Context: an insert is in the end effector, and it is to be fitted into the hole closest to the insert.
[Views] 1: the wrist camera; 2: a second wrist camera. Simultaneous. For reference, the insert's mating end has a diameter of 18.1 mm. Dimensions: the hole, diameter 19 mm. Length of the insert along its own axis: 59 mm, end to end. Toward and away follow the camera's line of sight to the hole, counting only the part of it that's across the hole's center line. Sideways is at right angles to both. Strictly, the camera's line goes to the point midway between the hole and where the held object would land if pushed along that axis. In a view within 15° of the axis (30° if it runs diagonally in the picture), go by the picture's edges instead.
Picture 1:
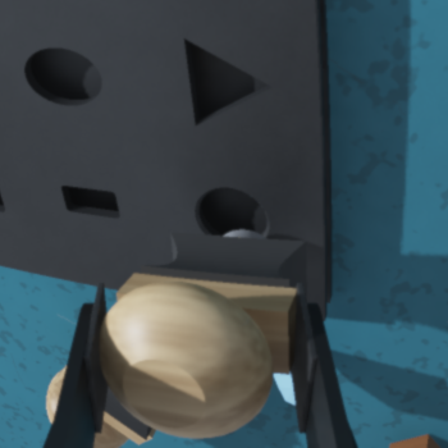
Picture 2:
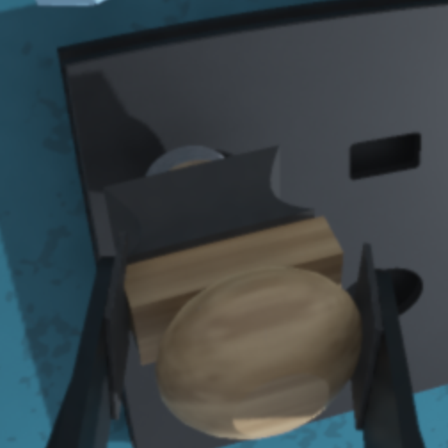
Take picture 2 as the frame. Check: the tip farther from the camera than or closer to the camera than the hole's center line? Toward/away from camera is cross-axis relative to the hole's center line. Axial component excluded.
closer
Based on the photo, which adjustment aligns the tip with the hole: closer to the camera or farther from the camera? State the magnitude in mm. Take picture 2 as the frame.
farther, 9.4 mm
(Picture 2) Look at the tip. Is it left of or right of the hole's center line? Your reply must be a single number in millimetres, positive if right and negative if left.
-2.1
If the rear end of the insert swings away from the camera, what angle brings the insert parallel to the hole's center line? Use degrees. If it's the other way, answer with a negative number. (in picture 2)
-12.2
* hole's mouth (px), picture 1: x=231, y=219
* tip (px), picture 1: x=247, y=259
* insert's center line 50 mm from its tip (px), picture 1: x=179, y=369
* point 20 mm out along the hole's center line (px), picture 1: x=208, y=268
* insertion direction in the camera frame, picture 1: [0.32, -0.41, 0.85]
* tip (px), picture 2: x=185, y=178
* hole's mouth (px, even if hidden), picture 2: x=205, y=192
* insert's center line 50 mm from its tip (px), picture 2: x=264, y=365
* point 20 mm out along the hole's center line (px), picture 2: x=233, y=238
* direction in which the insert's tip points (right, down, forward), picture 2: [-0.30, -0.79, 0.53]
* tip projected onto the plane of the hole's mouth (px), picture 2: x=177, y=165
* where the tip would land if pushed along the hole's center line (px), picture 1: x=253, y=244
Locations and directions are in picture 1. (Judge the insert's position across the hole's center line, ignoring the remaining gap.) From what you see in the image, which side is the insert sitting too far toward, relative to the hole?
The right
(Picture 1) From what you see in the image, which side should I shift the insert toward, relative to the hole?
The left
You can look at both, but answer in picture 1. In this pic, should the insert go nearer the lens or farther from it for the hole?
Nearer
